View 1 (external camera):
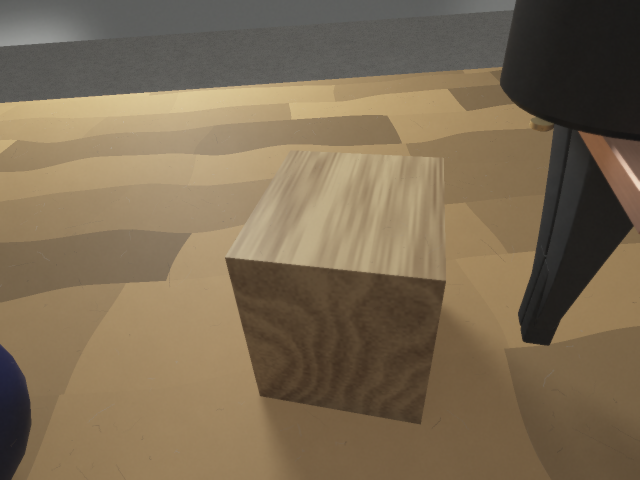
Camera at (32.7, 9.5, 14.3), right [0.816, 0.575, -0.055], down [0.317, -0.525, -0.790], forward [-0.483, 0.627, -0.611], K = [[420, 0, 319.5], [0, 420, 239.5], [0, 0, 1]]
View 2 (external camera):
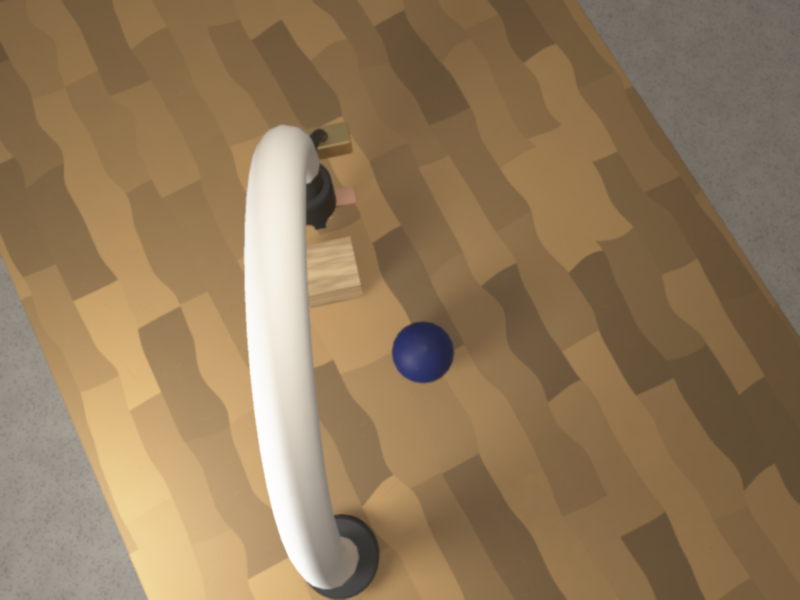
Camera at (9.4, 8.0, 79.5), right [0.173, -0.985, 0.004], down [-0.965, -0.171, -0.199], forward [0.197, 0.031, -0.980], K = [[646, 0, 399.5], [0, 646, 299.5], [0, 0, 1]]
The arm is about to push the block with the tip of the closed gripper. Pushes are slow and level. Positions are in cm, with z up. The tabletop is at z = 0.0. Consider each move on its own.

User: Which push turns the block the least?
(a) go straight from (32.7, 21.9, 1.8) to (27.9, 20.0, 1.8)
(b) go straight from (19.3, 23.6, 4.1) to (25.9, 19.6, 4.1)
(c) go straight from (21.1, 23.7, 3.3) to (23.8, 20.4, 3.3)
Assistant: (a)

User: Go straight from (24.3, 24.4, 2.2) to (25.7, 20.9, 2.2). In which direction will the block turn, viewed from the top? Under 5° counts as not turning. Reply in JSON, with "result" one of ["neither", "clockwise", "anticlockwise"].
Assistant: {"result": "neither"}

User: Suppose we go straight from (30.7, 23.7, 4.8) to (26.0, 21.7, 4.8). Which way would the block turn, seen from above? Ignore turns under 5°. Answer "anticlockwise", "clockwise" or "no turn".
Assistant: anticlockwise

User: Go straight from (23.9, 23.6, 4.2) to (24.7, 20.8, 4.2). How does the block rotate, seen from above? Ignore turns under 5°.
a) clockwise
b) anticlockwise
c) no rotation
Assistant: b
